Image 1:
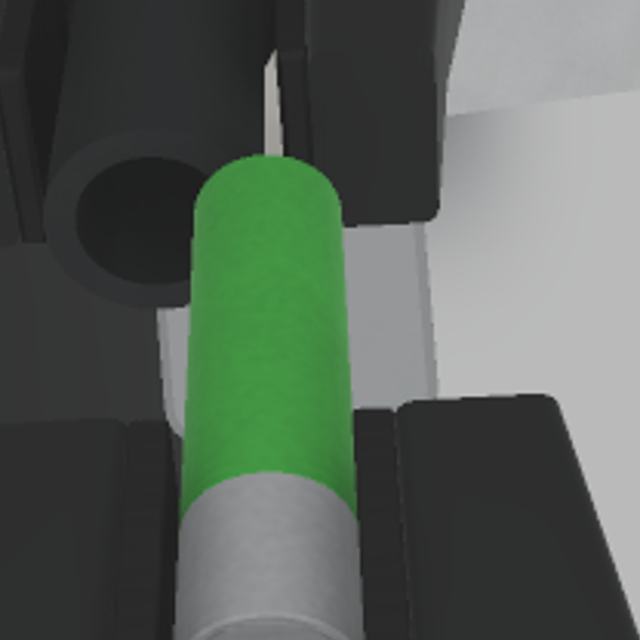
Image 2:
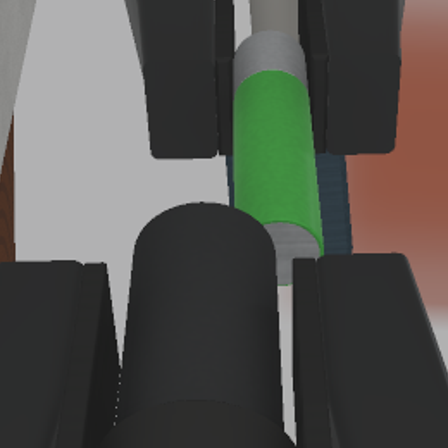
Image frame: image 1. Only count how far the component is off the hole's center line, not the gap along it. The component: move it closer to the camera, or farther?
Farther
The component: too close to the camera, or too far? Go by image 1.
Too close
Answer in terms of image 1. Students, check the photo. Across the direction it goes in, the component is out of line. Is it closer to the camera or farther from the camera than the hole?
Closer
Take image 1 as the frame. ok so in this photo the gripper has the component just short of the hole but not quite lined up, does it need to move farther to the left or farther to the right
farther to the left
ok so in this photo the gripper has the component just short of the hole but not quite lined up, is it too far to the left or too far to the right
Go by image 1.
too far to the right
